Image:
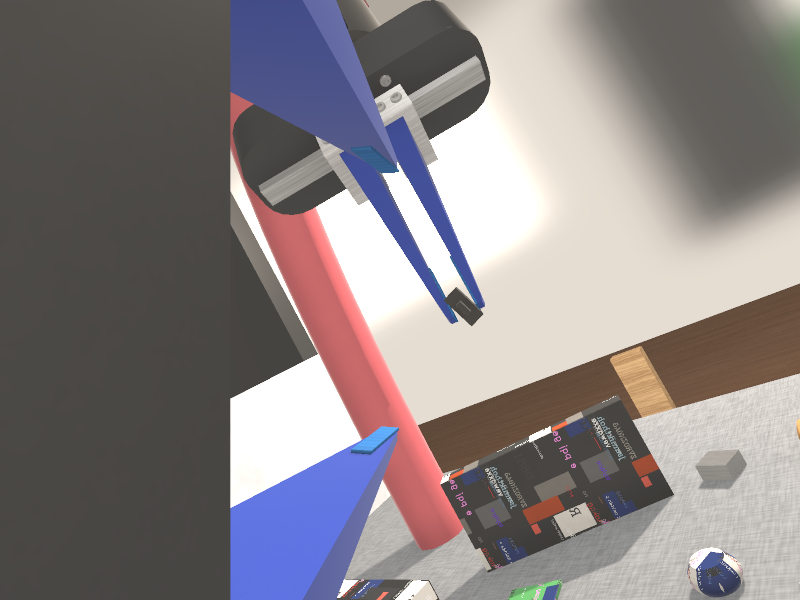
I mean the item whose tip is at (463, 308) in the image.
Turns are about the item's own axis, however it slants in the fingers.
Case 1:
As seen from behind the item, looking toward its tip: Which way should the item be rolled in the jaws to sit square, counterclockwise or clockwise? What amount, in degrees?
counterclockwise, 18°

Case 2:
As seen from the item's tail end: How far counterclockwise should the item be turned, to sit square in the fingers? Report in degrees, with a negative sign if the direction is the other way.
+18

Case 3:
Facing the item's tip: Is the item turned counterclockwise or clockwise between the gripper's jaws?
counterclockwise

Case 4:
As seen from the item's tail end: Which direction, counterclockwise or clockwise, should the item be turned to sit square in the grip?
counterclockwise
